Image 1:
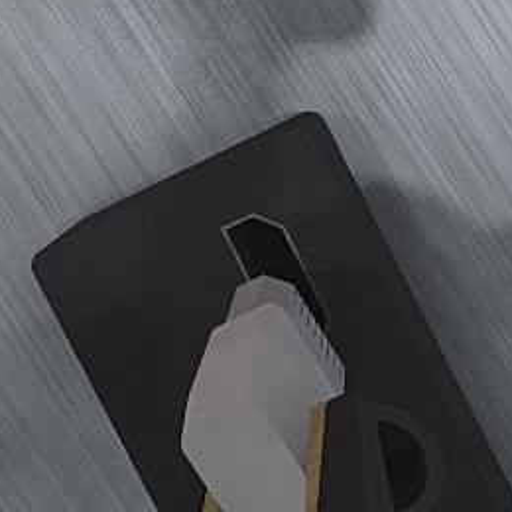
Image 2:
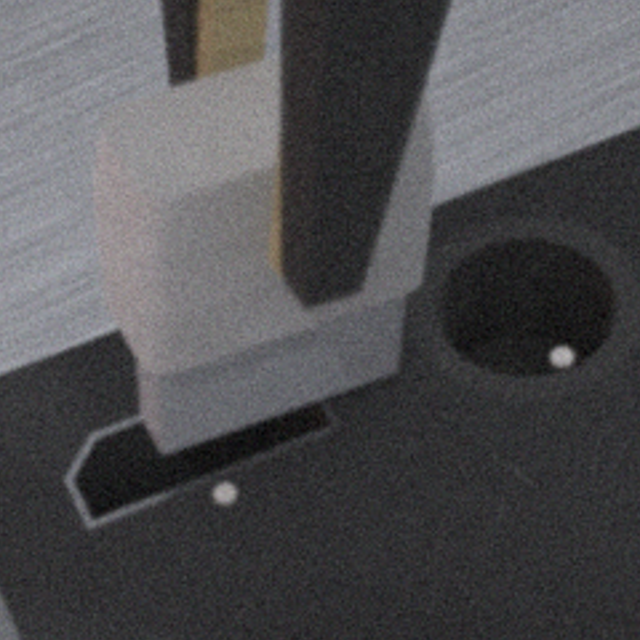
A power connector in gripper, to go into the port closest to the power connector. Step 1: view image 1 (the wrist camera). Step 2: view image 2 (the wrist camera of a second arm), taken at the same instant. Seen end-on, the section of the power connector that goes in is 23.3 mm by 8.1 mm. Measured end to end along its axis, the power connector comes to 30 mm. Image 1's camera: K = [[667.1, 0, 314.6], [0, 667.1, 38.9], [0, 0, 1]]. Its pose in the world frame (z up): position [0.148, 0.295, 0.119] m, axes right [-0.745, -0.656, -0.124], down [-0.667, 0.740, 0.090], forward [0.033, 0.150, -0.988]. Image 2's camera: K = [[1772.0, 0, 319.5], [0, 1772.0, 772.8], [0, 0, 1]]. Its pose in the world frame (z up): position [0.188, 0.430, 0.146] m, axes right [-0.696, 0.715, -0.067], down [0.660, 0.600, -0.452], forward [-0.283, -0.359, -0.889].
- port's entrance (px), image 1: [281, 284]
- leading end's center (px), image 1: [297, 336]
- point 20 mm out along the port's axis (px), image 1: [255, 352]
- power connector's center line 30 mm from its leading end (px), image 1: [270, 502]
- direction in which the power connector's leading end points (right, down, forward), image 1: [0.07, -0.19, 0.98]
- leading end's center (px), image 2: [262, 383]
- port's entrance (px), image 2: [195, 439]
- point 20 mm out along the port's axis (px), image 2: [164, 288]
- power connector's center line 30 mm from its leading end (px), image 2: [266, 113]
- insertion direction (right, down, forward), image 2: [0.07, 0.45, 0.89]
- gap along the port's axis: 4.0 mm
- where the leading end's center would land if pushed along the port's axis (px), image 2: [266, 411]
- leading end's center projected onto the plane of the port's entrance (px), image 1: [300, 323]
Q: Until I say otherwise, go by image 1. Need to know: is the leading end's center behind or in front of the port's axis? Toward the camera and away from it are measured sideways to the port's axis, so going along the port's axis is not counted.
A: behind
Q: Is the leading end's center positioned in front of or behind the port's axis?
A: behind
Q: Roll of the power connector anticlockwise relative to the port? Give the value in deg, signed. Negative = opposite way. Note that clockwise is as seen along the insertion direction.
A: 2
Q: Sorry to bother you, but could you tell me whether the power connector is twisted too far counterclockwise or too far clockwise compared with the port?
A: Counterclockwise
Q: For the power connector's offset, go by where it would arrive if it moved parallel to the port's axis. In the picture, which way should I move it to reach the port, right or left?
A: left
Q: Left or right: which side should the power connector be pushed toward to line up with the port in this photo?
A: left
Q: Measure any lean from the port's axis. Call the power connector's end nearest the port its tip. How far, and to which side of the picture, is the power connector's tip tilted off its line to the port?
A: 5° to the left
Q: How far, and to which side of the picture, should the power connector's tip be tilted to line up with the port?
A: 5° to the right
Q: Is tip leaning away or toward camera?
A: toward
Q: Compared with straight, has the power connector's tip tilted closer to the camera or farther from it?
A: Closer to the camera.
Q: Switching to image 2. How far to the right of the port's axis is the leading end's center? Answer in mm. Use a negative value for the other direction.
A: 6.9
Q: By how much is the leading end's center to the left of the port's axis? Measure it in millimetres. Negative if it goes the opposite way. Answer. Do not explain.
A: -6.9
